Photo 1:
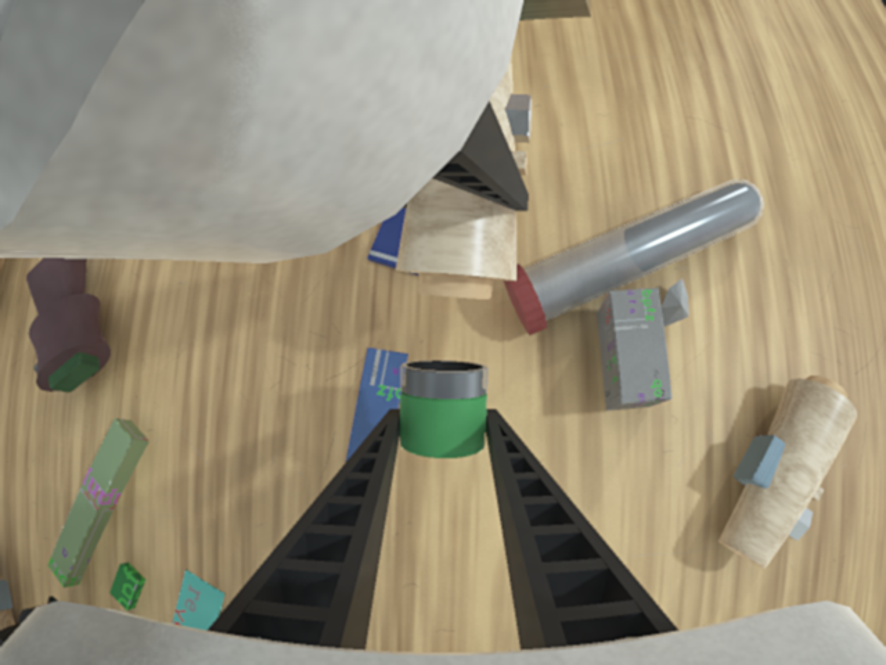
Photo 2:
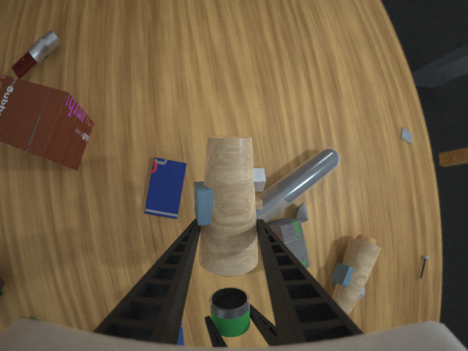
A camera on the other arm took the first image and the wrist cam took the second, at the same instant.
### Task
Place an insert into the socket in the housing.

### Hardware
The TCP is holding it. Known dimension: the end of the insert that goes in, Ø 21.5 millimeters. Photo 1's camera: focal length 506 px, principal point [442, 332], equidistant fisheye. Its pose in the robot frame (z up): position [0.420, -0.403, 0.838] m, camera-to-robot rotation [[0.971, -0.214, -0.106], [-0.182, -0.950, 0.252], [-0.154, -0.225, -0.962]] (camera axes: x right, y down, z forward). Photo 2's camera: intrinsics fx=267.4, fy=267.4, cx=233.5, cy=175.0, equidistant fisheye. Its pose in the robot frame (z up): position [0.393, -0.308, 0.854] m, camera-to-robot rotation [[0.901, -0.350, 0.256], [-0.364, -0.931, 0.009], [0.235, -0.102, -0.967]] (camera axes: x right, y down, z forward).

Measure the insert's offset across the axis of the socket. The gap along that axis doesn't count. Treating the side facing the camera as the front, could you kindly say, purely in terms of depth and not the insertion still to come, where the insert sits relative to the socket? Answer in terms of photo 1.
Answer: Behind it

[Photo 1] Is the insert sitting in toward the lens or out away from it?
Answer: out

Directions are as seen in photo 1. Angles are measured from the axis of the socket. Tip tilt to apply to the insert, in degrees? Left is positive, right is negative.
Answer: -3°

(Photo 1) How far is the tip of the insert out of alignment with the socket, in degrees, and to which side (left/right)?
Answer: 3 degrees, left

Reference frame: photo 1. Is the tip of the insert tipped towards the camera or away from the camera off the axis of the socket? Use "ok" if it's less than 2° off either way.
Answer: ok

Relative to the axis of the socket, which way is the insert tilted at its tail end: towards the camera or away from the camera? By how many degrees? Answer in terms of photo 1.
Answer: 1° towards

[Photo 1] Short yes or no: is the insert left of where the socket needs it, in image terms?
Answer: No
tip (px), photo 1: [454, 296]
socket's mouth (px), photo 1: [444, 365]
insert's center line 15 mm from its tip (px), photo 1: [458, 245]
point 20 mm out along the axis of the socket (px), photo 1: [446, 295]
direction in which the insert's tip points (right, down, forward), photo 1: [-0.08, 0.99, 0.09]
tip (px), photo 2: [228, 268]
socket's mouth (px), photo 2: [229, 298]
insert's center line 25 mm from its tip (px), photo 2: [228, 230]
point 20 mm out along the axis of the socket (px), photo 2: [227, 271]
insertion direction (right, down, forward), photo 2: [0.04, 0.98, 0.21]
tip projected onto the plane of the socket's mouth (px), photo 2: [230, 293]
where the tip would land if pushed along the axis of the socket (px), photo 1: [452, 364]

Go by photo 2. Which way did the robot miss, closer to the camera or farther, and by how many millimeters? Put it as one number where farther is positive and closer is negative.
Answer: +4 mm
